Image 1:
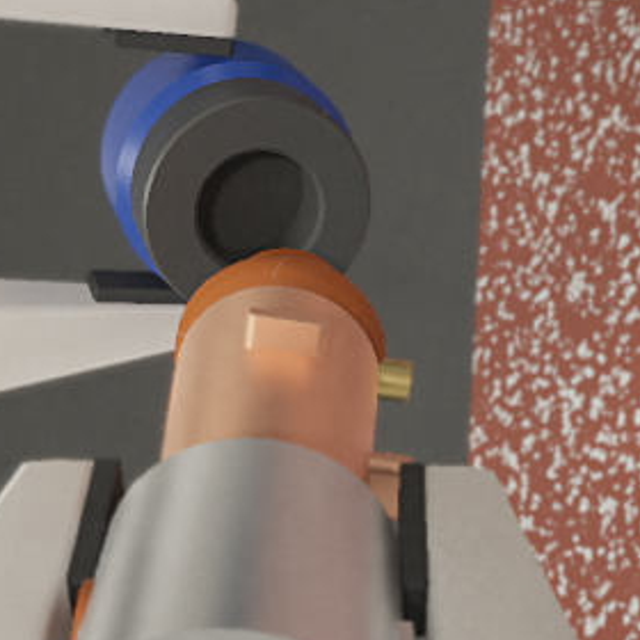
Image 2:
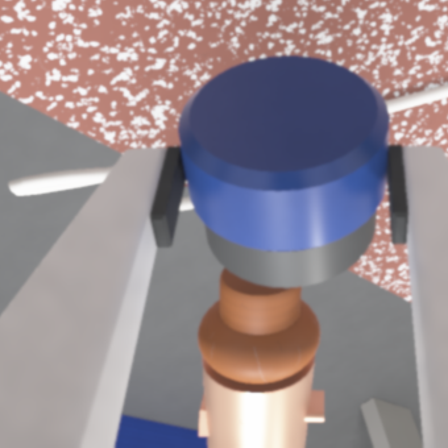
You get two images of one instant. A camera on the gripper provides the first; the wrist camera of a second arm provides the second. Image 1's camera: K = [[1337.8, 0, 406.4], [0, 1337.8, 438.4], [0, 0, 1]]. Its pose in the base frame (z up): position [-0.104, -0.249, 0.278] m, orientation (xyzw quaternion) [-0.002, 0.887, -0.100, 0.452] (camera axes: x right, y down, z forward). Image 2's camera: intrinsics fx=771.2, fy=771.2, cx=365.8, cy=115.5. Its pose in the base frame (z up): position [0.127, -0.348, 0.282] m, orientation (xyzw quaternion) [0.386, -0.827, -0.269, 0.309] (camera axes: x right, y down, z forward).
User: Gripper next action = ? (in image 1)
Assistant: Tilt the gripped part's back end 18 deg to the right, pivoting on its tip. Move the gripped part 0.6 mm to the right and 6.1 mm toward the top of the picture. Then slide it straight in.
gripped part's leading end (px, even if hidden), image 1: (287, 305)
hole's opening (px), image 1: (260, 213)
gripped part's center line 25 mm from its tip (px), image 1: (273, 414)
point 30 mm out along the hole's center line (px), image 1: (332, 312)
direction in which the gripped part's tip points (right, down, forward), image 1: [-0.02, -0.51, 0.86]
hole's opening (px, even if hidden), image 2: (291, 221)
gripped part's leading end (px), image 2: (261, 273)
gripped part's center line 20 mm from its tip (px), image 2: (258, 366)
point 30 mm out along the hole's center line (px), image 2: (299, 330)
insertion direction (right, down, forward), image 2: [0.01, -0.78, -0.63]
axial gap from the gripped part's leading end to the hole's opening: 13.7 mm
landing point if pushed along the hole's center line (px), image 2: (255, 220)
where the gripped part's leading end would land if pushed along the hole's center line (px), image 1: (258, 261)
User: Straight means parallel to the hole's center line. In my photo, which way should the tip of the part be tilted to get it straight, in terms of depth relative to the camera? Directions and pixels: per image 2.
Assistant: Toward the camera
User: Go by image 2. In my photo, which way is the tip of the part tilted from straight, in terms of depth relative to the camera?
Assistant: Away from the camera
